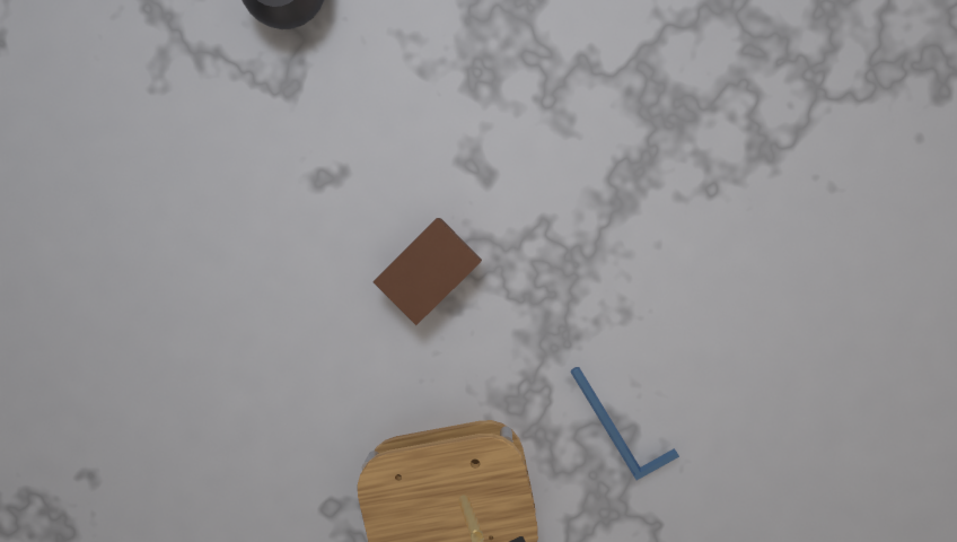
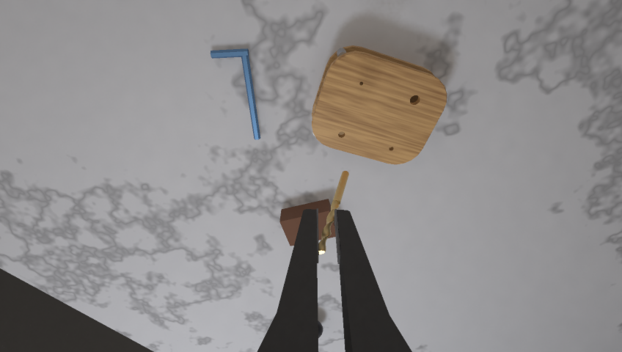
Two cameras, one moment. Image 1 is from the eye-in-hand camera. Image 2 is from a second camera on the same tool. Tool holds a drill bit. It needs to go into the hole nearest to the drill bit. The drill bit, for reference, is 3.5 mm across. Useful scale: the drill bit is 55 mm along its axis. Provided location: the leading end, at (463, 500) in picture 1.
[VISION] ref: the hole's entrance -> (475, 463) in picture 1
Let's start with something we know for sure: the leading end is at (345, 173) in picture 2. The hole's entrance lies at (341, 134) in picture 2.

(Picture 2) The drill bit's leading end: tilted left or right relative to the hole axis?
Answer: right
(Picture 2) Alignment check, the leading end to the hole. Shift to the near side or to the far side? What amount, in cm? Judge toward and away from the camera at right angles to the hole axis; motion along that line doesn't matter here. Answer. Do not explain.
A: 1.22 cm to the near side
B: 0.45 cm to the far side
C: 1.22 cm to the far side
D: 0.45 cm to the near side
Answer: D
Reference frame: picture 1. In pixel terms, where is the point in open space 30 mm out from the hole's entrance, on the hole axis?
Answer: (471, 505)
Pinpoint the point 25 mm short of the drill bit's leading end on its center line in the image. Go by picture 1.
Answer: (477, 536)
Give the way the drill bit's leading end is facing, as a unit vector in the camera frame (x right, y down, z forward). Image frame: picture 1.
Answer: [-0.17, 0.03, 0.98]
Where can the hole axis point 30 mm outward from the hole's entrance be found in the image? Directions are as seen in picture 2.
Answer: (345, 160)
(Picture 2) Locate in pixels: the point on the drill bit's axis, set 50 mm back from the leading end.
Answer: (323, 242)
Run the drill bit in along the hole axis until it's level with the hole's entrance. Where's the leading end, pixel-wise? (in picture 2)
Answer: (340, 141)
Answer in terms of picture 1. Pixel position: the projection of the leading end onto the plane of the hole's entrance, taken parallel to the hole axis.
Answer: (469, 453)
